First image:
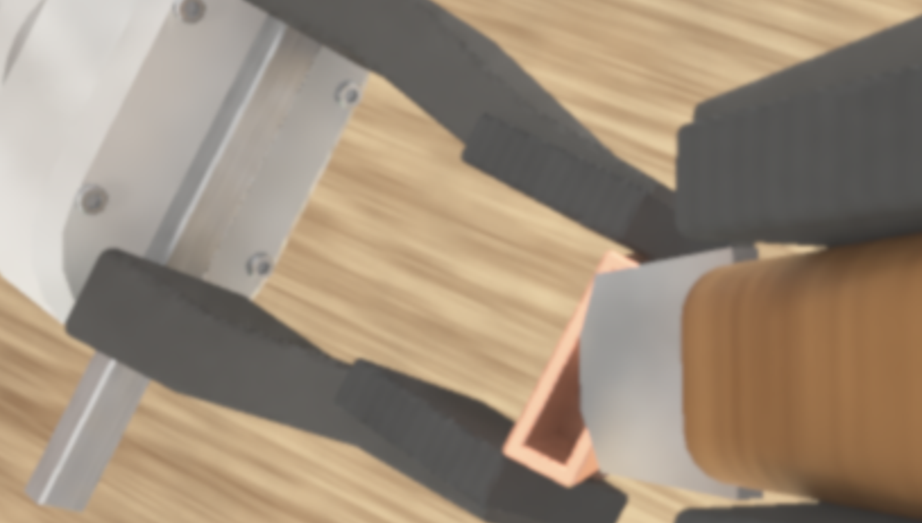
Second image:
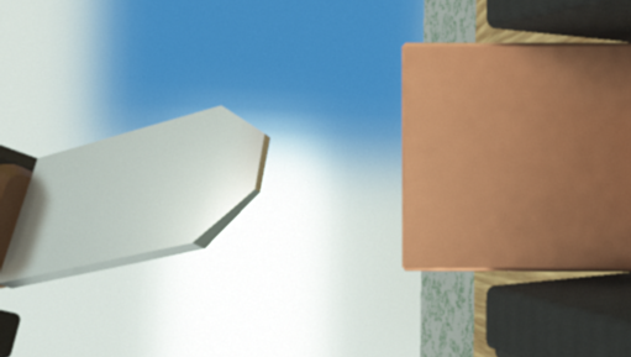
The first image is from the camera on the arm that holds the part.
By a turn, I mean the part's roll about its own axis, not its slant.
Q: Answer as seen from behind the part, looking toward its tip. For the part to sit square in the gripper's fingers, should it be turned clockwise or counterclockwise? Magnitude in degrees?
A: clockwise, 2 degrees

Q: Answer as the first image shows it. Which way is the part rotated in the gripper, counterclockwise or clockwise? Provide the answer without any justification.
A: counterclockwise

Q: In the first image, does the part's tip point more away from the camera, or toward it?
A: away
